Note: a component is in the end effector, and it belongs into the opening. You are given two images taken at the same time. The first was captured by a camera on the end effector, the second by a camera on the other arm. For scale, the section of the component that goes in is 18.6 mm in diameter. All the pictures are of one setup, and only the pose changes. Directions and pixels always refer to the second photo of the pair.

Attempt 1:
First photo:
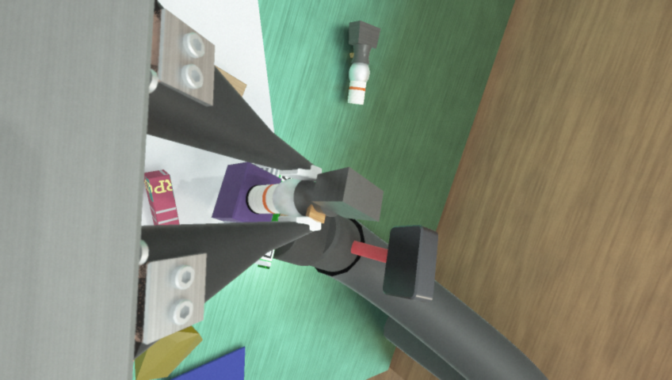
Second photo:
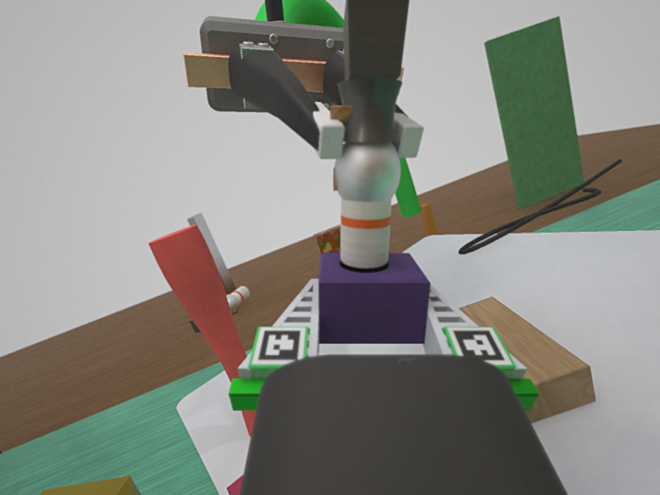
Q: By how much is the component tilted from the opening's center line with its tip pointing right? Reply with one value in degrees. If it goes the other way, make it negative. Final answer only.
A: 0

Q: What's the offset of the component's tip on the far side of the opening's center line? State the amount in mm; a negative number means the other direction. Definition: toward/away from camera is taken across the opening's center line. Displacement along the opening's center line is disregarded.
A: 0.0

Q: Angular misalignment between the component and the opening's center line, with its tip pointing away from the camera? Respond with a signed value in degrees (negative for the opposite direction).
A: 0

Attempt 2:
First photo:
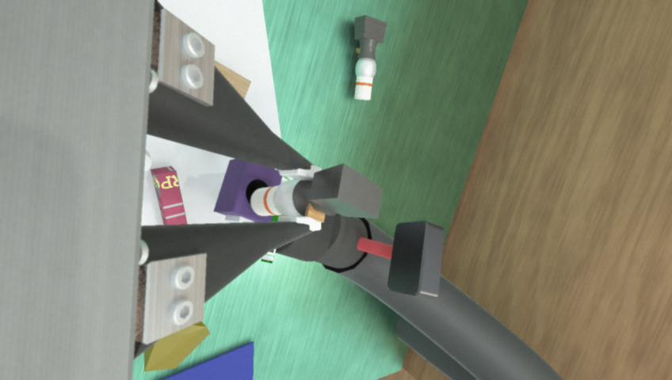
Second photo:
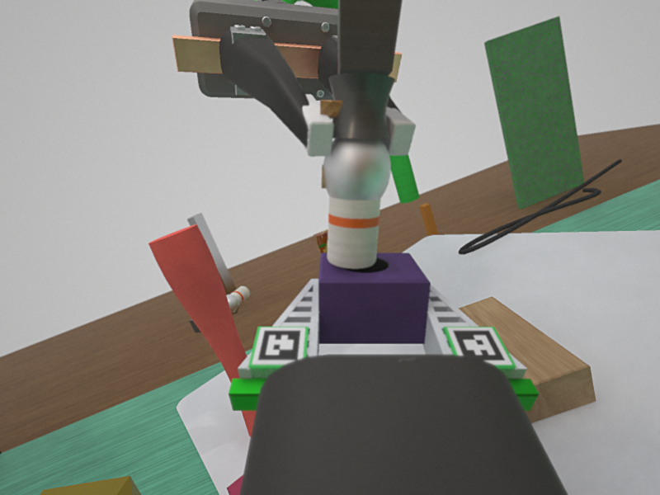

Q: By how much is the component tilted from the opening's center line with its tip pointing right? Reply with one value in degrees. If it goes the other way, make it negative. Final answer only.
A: -2

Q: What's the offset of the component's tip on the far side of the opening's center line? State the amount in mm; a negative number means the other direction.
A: -3.4

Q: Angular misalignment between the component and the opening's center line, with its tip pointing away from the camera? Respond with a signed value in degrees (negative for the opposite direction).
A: -1

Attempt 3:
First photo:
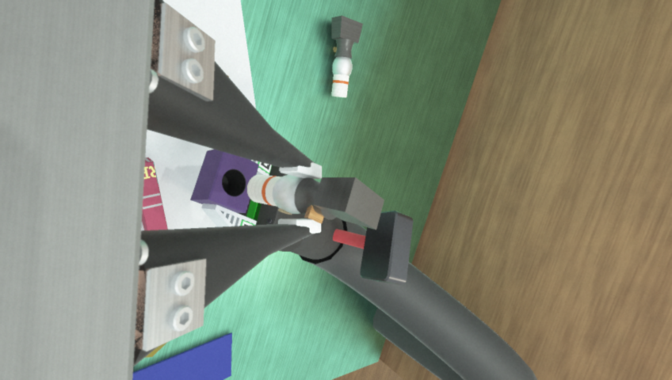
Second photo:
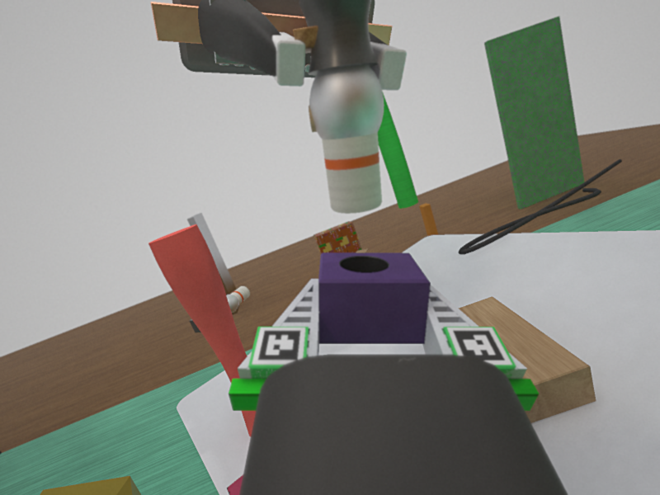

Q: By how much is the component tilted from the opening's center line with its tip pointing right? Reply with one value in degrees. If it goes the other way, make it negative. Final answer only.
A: 7

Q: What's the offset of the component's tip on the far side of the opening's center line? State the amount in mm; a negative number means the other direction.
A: -4.1

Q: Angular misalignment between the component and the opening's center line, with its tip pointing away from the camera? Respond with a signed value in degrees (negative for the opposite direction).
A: 5

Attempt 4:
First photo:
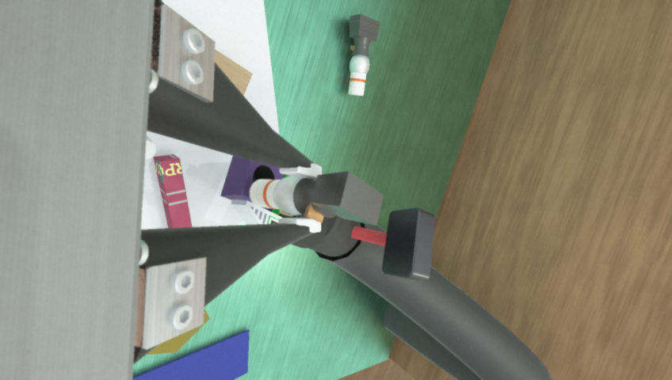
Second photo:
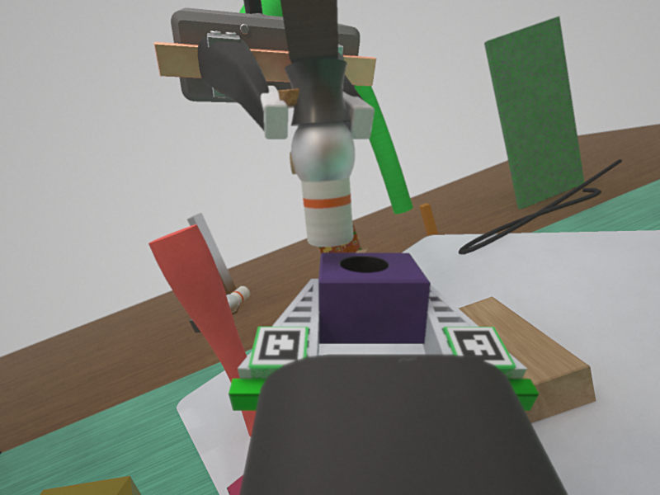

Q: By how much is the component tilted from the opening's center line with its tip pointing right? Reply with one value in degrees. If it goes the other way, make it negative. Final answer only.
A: 5

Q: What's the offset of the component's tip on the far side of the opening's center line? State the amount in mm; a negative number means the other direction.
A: 4.9

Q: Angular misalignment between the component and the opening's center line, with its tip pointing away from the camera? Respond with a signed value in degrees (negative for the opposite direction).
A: 0
